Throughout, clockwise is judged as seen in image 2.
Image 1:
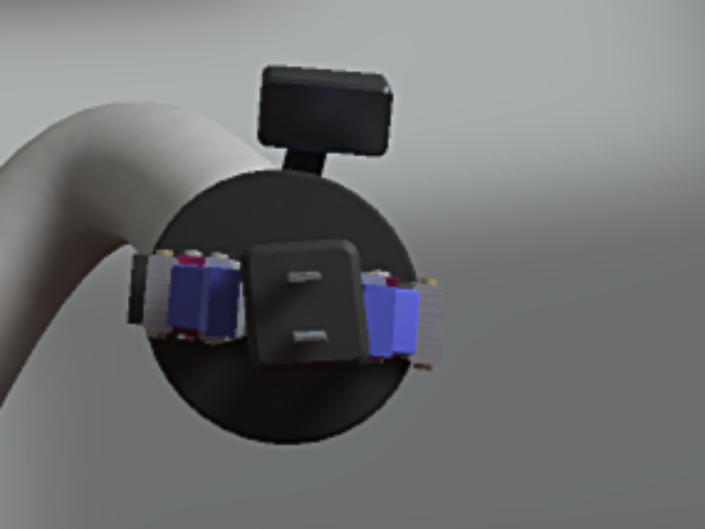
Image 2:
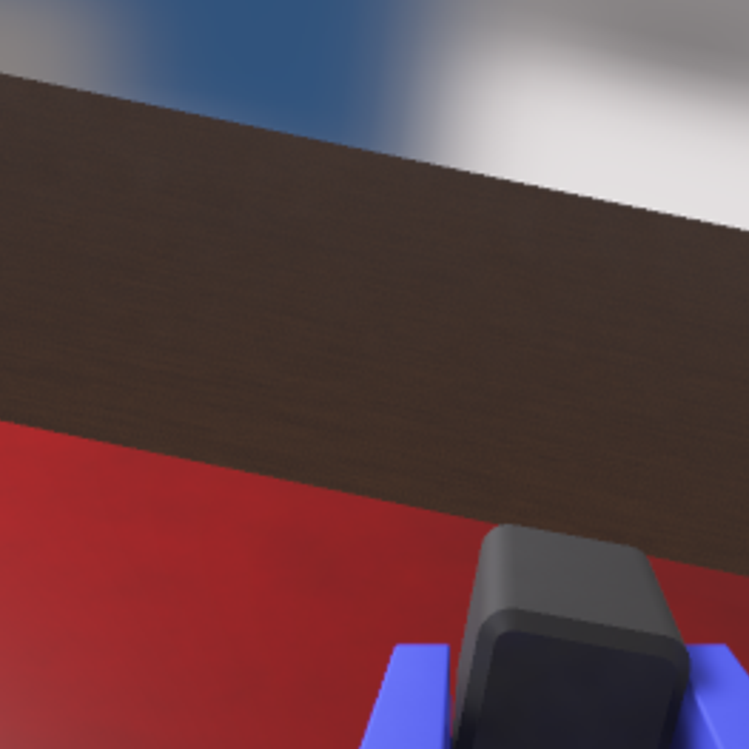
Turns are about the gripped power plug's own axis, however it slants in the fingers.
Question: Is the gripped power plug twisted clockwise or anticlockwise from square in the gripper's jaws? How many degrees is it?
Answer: clockwise, 10°

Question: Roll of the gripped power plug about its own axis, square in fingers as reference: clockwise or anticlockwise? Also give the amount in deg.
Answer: clockwise, 10°
